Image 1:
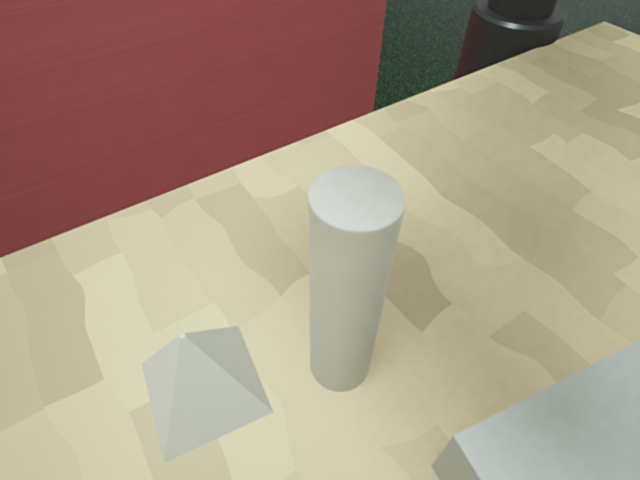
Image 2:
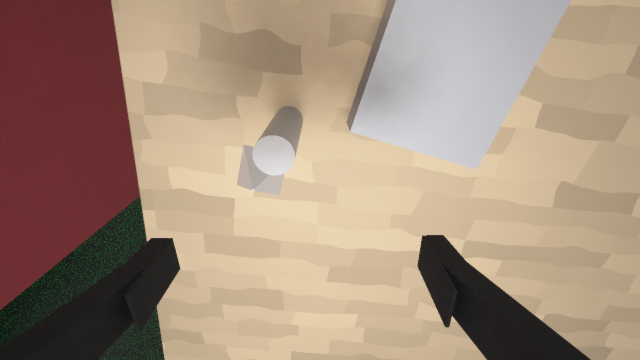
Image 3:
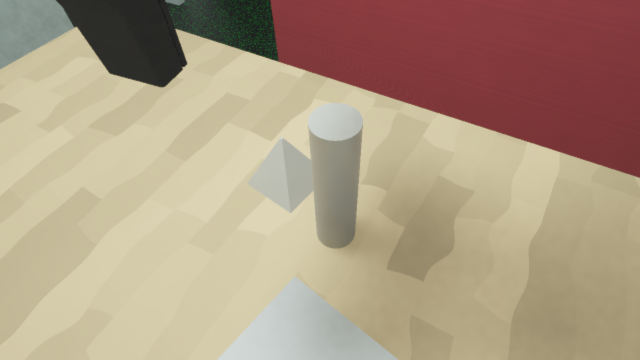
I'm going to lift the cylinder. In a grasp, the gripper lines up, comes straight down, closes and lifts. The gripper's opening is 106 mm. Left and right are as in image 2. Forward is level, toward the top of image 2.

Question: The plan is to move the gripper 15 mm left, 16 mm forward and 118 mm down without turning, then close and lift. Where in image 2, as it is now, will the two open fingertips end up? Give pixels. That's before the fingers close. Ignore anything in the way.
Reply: [220, 141] and [355, 140]

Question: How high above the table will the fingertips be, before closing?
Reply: 67 mm

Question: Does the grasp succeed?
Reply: Yes
